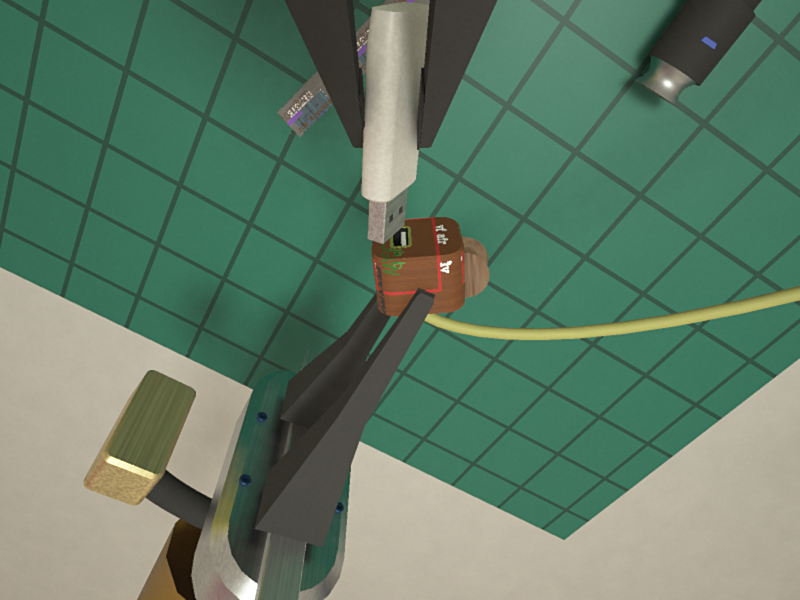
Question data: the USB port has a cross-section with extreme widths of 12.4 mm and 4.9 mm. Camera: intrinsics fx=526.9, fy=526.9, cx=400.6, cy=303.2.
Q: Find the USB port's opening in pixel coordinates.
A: (400, 236)
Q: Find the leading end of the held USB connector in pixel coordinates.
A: (386, 232)
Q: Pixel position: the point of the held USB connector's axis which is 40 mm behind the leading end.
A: (398, 61)
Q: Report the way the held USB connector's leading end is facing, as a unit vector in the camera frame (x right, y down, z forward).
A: [-0.08, 0.81, 0.59]
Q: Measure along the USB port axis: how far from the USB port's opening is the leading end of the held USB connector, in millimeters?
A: 19.2 mm
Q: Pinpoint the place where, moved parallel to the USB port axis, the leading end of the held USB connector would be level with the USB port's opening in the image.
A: (393, 295)
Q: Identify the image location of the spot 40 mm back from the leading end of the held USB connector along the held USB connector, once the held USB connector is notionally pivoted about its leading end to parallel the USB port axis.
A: (367, 60)
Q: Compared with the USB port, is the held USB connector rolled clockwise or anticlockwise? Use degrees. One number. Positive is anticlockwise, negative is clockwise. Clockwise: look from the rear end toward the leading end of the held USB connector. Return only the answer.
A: -27
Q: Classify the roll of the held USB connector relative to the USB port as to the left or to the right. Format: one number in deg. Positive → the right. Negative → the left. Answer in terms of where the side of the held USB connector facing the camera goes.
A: -27
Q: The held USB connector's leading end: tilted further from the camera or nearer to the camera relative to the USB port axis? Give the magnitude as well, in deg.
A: further, 1 deg
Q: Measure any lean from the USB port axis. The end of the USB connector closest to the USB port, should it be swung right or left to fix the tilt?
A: It should be swung right.
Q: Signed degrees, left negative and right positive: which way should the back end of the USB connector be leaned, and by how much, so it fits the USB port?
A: -9°
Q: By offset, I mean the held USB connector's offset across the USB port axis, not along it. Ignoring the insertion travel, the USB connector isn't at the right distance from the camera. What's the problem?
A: It's too close to the camera.
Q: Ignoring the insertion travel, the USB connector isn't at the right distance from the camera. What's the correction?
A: Move it farther from the camera.
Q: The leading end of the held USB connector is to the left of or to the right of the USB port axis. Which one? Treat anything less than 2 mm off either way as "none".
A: left
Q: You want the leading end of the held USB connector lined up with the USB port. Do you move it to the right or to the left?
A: right
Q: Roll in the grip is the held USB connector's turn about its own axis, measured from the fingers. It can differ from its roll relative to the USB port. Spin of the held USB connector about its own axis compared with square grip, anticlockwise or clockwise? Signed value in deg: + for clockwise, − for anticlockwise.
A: +27
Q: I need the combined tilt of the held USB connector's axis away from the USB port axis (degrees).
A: 9 deg
